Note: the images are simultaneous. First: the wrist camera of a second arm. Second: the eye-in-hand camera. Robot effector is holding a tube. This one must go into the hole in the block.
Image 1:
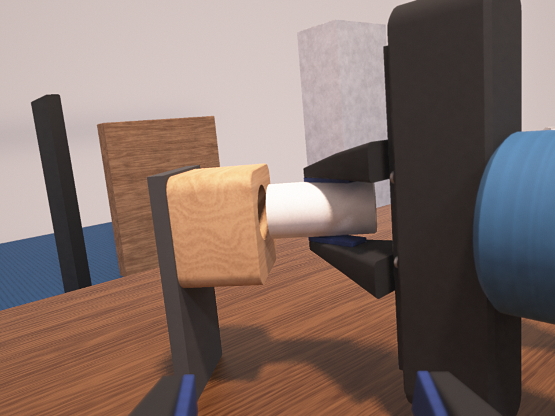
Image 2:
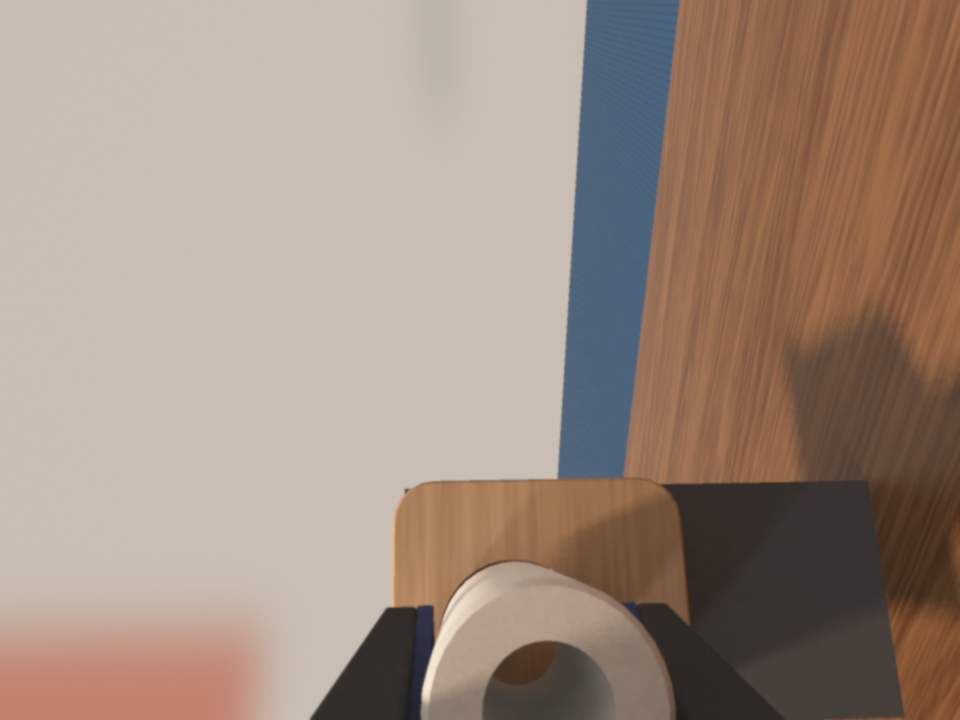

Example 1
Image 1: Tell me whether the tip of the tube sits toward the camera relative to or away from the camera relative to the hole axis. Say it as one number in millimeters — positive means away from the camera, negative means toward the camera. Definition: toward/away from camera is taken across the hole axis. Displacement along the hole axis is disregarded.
0

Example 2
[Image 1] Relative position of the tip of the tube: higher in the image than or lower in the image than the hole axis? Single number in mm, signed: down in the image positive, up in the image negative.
0

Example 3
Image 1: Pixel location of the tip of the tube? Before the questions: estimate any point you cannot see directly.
(271, 211)

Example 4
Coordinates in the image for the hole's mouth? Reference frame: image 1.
(263, 212)

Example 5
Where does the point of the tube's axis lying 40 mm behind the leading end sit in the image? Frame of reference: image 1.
(353, 206)

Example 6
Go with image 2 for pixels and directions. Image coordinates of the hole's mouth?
(515, 638)

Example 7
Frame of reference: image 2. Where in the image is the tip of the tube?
(516, 641)

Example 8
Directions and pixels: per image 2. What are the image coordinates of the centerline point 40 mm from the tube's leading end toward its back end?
(540, 691)

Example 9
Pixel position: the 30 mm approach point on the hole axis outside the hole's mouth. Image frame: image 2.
(529, 669)

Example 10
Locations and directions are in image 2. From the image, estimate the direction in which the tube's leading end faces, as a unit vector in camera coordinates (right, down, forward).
[-0.01, 0.25, 0.97]

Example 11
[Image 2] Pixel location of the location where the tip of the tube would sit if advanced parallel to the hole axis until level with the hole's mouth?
(515, 638)

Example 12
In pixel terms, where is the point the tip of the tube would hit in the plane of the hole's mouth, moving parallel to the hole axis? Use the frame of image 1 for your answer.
(263, 212)

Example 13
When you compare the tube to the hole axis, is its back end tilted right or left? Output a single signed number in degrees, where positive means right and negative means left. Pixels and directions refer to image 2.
0
